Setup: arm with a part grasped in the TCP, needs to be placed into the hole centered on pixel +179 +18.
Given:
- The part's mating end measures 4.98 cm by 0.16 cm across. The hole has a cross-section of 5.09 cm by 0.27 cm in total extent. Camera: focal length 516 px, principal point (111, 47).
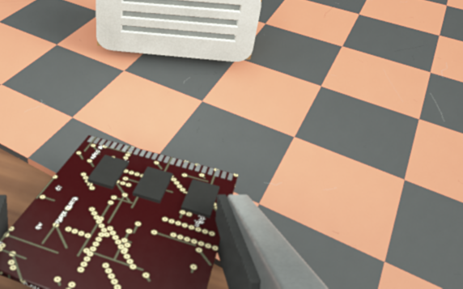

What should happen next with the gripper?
Tilt the part's rear end 13° right and 12° away from the camera, pivoting on its leading end. Move the part 2.2 mm right and 5.3 mm towards the camera. Then push it straight in.
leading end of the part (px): (159, 155)
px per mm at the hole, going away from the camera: 2.0
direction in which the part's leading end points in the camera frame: [0.36, -0.33, 0.87]
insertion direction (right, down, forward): [0.15, -0.54, 0.83]

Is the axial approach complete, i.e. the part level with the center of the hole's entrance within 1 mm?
no
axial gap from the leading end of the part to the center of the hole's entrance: 80.3 mm
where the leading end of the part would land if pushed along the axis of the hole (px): (173, 28)
